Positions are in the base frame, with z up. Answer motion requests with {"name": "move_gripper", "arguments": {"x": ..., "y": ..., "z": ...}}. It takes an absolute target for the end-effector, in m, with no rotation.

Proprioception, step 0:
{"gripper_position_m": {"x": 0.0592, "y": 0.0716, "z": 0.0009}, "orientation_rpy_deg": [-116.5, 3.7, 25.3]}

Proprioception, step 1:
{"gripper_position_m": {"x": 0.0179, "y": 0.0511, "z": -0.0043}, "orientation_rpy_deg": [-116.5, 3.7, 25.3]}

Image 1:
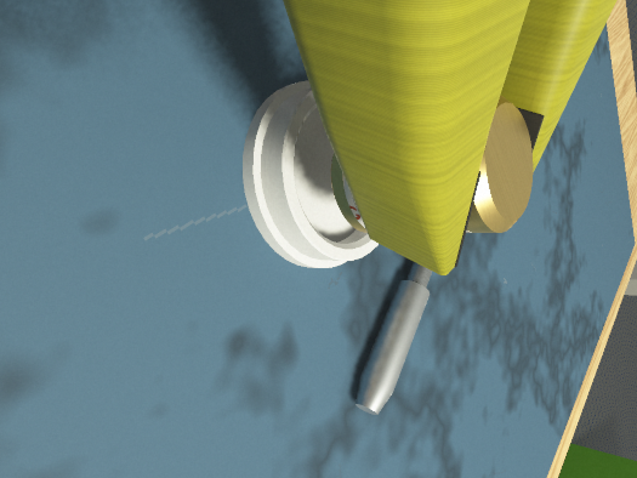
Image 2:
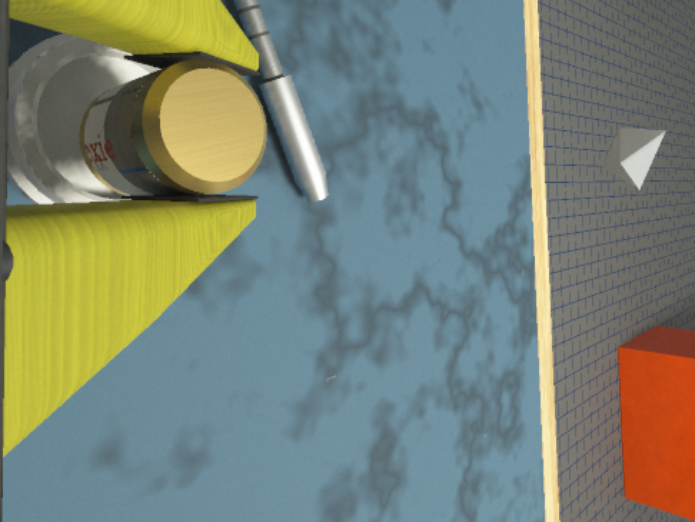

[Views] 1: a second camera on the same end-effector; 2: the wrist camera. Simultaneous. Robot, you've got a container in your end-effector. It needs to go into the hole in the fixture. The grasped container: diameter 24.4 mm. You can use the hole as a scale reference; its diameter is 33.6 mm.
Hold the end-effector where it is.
{"name": "move_gripper", "arguments": {"x": 0.0179, "y": 0.0511, "z": -0.0043}}

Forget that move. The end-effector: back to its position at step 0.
{"name": "move_gripper", "arguments": {"x": 0.0592, "y": 0.0716, "z": 0.0009}}

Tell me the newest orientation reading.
[-116.5, 3.7, 25.3]

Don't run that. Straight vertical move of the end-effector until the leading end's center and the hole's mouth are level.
{"name": "move_gripper", "arguments": {"x": 0.0179, "y": 0.0511, "z": -0.0112}}
